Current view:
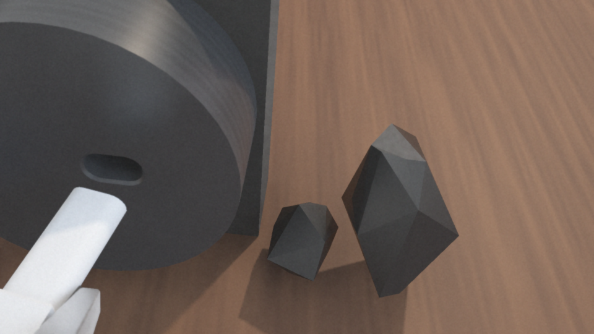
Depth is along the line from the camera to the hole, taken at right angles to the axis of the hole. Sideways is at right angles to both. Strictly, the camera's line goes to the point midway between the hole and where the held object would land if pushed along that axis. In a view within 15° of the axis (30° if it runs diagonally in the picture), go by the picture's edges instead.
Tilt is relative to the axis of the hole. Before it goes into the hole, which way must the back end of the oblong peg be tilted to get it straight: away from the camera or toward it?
The back end must be tilted 9° toward the camera.
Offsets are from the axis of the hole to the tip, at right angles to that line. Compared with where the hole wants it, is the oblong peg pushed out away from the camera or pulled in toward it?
Pulled in
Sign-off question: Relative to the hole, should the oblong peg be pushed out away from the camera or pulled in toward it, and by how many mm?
Out away from the camera, 4.6 mm
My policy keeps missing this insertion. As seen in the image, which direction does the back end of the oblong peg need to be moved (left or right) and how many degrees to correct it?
Right, 8 degrees
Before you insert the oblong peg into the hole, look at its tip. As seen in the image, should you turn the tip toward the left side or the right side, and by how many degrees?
The left side, 8 degrees
